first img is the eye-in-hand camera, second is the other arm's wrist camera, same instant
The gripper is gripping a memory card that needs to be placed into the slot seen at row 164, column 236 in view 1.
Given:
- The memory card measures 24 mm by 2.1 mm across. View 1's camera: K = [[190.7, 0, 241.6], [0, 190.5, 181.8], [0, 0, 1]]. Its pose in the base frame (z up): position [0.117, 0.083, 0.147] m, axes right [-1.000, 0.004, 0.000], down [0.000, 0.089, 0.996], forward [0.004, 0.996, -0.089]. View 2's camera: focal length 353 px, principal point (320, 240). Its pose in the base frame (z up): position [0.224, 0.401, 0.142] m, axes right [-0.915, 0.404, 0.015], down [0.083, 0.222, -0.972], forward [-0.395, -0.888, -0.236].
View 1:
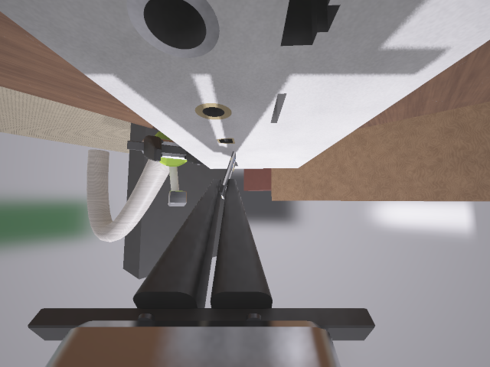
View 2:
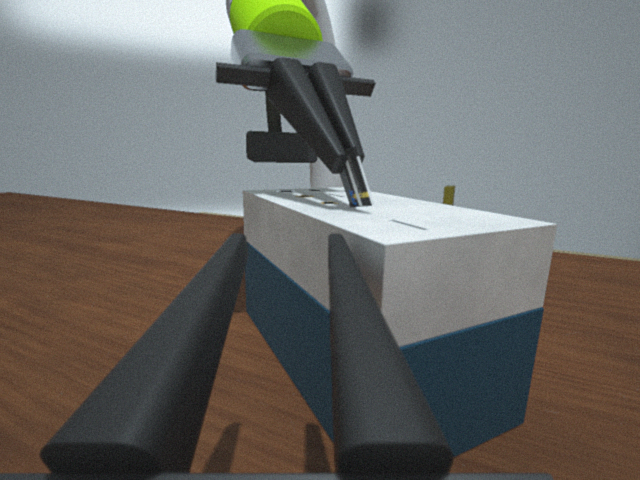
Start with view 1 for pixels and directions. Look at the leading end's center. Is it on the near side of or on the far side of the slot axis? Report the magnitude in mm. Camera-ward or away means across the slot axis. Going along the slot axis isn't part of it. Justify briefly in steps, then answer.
View 1: leading end at (234, 157), slot at (236, 164)
View 2: leading end at (361, 206), slot at (407, 224)
Let g be the gap along the axis, d the offset away from view 1's camera, and s the offset to the right in view 1
s ≈ -1.4 mm
In view 1 it looks -5.1 mm out along the axis: 0.98 g + 0.18 d = -5.1
In view 2 it looks -25.5 mm across the axis (right is positive): 0.59 d + 0.81 s = -25.5
Solving: g = 2.4 mm, d = -41.3 mm
Answer: 41.3 mm to the near side
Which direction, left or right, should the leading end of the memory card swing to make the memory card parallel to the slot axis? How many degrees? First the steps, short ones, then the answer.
Leading end at (234, 157)
30 mm back along its center line: (222, 193)
If it were straight, that would be at (234, 195)
The difference has a component of 11.6 px left
At about 1.32 px/mm, that's 11.6 / 1.32 = 8.8 mm
Its tail end leans asin(8.8 / 30) = 17° that way, so its leading end points right
Answer: 17° left
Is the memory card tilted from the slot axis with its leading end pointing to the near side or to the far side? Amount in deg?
10° to the far side
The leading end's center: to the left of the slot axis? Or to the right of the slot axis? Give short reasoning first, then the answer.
Leading end at (234, 157), slot at (236, 164)
Gap along the axis ≈ 2.5 mm
Pushed straight in, it lands at (234, 154)
Its miss has a component of 1.5 px left
Scale that way ≈ 1.11 px/mm
Offset = 1.5 / 1.11 = 1.4 mm
Answer: left
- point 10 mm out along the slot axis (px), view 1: (236, 174)
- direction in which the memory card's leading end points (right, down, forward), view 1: [0.29, -0.92, 0.26]
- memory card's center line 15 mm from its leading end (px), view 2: (353, 180)
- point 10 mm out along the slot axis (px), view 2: (408, 202)
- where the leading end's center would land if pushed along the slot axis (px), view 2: (361, 210)
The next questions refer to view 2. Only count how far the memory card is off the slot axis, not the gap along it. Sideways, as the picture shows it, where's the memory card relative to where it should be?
Too far left
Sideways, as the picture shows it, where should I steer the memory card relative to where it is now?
Further right
